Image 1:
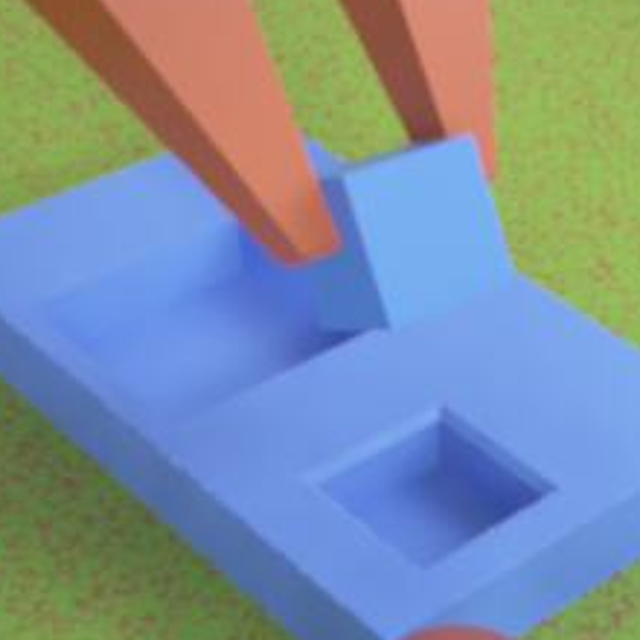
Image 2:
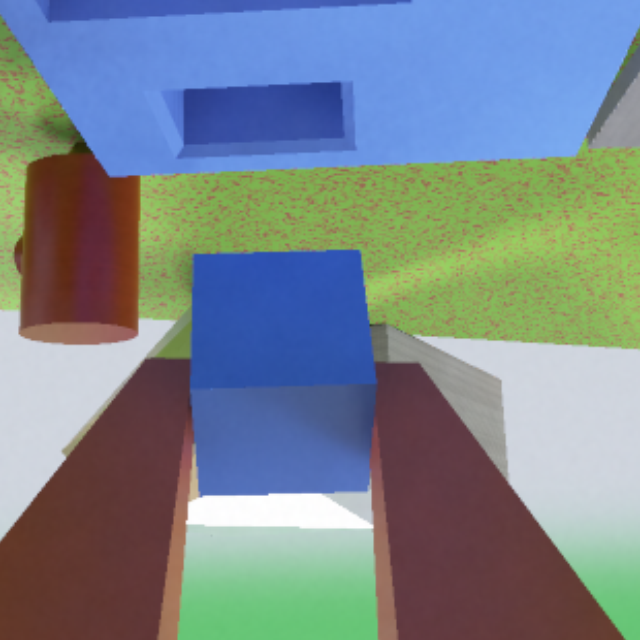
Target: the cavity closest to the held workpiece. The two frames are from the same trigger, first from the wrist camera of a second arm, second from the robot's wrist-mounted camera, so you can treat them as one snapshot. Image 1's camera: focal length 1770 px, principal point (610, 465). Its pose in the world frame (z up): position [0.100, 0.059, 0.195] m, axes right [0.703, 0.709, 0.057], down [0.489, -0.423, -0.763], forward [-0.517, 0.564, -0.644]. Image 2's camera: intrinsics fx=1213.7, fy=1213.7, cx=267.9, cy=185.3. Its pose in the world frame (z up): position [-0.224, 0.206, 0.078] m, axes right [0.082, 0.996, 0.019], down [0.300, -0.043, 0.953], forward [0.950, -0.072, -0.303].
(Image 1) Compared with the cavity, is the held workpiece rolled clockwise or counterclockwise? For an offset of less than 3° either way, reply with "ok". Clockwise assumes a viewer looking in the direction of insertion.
Clockwise
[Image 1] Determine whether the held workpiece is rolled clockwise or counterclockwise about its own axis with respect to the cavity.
Clockwise
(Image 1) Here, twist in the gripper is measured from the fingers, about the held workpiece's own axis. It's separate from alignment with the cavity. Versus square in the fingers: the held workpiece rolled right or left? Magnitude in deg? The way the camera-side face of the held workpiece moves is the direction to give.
Right, 1°
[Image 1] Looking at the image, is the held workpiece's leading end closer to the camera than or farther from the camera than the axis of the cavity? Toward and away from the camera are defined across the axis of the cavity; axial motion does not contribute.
Farther
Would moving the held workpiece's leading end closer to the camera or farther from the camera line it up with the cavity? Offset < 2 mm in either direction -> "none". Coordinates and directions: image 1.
Closer
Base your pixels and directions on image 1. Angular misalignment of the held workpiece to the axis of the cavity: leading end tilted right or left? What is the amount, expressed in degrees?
Right, 16°
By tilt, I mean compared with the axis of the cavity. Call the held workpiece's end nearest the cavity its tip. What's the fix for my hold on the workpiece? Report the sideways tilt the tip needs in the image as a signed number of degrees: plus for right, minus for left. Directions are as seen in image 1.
-16°
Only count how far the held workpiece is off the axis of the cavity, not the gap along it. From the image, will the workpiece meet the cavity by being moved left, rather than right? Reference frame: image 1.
No
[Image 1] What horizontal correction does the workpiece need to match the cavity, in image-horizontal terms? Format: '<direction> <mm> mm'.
right 2 mm
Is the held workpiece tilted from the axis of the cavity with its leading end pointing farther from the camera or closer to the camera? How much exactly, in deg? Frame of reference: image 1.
Closer, 26°
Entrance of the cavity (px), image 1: (430, 482)
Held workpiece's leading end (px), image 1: (417, 306)
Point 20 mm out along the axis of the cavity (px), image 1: (428, 379)
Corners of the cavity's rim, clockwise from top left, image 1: (314, 477), (439, 411), (545, 488), (420, 562)
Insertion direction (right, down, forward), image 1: [-0.06, 0.76, 0.64]
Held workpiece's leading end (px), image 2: (277, 308)
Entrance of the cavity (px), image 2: (256, 123)
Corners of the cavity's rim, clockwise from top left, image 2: (156, 95), (341, 86), (345, 147), (184, 154)
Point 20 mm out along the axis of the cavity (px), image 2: (259, 256)
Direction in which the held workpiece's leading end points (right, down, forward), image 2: [-0.03, -0.66, 0.75]
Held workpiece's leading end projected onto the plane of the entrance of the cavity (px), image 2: (272, 107)
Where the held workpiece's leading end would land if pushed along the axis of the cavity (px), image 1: (419, 457)
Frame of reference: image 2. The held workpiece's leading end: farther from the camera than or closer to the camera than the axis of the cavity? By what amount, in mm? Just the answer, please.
Closer, 6 mm
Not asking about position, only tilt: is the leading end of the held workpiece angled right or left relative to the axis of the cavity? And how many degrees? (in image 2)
Left, 1°
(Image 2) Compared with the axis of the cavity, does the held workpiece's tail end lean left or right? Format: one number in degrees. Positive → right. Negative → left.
1
